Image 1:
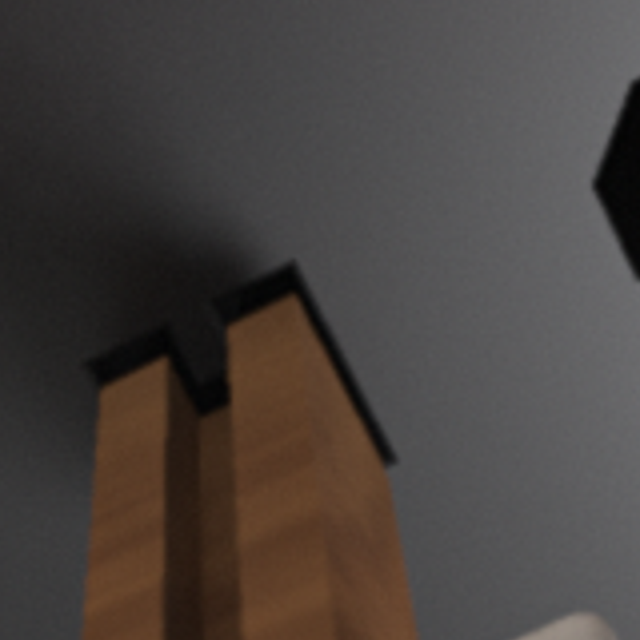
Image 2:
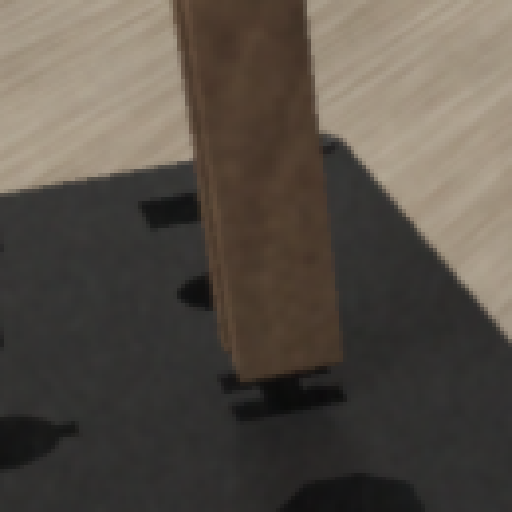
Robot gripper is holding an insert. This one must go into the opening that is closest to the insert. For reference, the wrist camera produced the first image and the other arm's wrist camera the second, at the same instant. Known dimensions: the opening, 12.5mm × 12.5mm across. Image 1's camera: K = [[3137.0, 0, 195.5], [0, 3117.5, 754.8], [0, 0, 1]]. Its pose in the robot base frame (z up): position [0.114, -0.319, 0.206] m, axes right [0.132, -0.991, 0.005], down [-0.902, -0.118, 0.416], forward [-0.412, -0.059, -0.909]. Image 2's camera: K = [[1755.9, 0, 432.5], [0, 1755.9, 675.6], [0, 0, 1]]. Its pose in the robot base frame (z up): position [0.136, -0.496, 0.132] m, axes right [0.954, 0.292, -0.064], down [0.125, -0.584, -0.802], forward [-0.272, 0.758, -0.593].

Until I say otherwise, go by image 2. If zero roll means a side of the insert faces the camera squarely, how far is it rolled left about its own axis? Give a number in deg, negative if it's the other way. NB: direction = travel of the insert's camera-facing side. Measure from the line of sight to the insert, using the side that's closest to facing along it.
-11
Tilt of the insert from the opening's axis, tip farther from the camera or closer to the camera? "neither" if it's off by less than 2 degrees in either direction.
neither
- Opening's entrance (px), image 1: (240, 413)
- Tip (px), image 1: (245, 430)
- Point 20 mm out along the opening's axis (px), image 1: (247, 540)
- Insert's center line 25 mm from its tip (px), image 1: (255, 599)
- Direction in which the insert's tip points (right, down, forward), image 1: [0.00, -0.41, 0.91]
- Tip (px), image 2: (280, 354)
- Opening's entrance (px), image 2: (282, 386)
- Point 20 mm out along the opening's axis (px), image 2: (260, 220)
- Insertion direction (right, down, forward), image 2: [0.06, 0.80, 0.59]
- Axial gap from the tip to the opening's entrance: 0.0041 m
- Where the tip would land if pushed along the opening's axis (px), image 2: (285, 387)
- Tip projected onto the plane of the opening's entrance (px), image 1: (244, 406)
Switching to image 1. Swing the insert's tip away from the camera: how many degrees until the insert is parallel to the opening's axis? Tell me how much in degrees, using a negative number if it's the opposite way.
0
